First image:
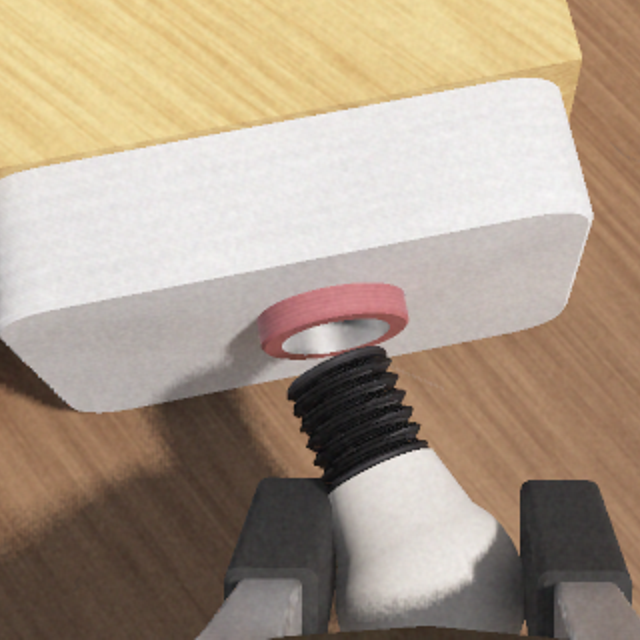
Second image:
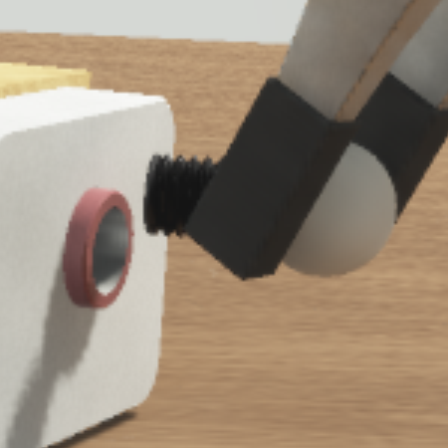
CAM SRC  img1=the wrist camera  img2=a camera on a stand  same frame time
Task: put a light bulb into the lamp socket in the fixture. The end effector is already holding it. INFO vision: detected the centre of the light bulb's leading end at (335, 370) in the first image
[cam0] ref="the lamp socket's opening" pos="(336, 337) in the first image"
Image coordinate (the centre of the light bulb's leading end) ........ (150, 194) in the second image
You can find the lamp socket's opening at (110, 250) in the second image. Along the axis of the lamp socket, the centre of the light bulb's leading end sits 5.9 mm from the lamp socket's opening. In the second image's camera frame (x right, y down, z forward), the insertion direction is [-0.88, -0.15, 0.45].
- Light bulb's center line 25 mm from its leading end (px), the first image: (432, 597)
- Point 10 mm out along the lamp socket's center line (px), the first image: (351, 424)
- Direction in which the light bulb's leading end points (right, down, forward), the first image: [-0.41, -0.81, 0.41]
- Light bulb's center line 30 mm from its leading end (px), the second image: (365, 210)
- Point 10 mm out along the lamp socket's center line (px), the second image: (175, 258)
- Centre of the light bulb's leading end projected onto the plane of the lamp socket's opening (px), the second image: (112, 189)
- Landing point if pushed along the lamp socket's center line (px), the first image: (326, 317)

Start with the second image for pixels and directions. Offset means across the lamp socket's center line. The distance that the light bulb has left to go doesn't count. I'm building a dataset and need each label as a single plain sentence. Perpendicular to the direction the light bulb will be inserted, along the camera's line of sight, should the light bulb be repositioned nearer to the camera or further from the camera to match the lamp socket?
It should be repositioned further from the camera.

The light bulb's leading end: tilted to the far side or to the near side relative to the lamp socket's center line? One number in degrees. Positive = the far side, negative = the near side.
-13

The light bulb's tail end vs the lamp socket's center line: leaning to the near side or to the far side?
Far side

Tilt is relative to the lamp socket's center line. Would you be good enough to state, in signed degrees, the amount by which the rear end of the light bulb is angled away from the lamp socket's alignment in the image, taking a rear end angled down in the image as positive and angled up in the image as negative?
-3°

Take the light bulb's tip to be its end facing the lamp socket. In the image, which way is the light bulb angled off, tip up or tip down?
Tip down
